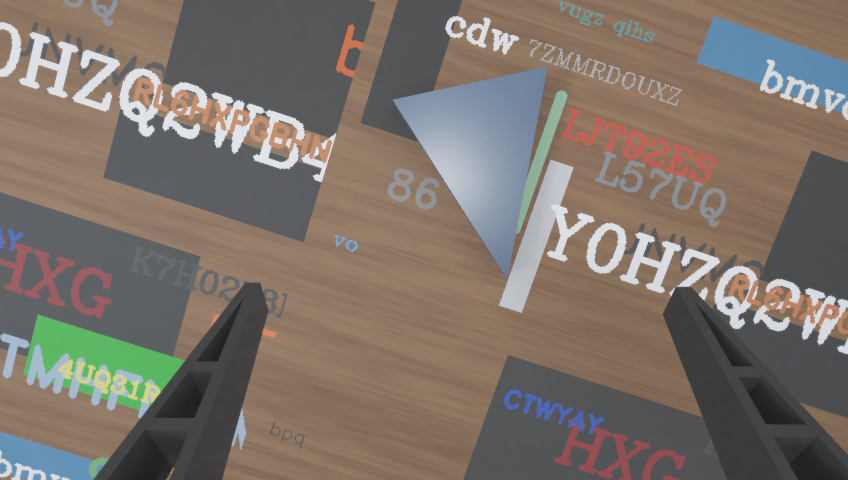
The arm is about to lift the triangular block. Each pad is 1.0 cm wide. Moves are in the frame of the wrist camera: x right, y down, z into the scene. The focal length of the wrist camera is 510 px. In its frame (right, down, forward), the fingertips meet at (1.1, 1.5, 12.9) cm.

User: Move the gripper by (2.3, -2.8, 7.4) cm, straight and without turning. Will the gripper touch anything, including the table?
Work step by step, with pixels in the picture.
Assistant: Path of the gripper's tip: (466, 298) to (509, 205)
Height above the table: 6.7 cm to -1.0 cm
After 6.9 cm, a finger hits the table at (644, 227).
Answer: Yes

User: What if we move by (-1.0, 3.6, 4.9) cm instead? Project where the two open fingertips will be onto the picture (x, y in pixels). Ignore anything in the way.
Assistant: (279, 385) and (573, 388)

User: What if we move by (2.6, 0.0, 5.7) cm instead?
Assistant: (385, 279) and (666, 282)

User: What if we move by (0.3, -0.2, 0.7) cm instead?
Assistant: (282, 285) and (665, 289)
